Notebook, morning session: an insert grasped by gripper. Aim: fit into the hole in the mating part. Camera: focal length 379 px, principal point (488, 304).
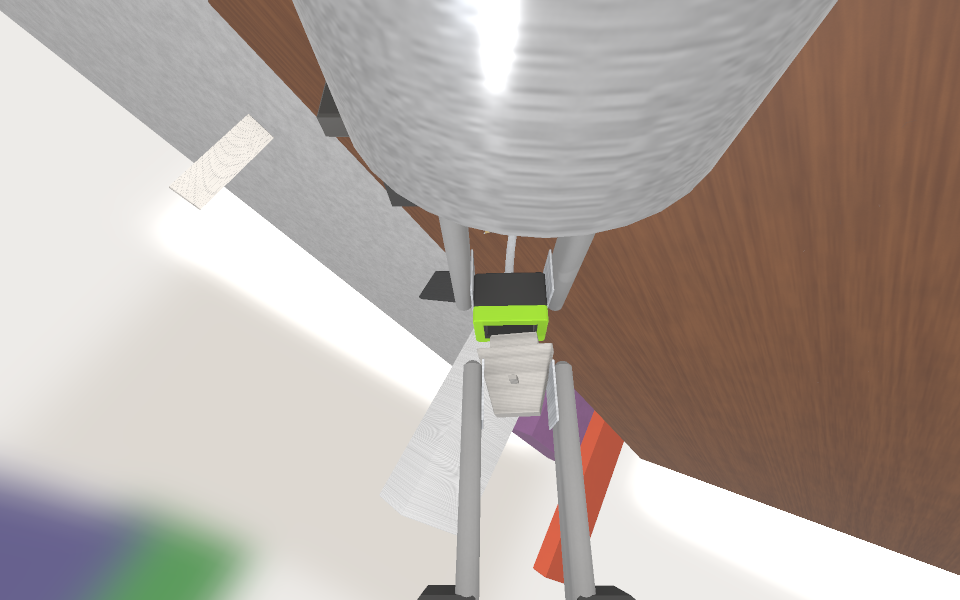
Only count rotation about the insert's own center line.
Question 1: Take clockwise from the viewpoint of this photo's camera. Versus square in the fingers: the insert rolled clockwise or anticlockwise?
Anticlockwise
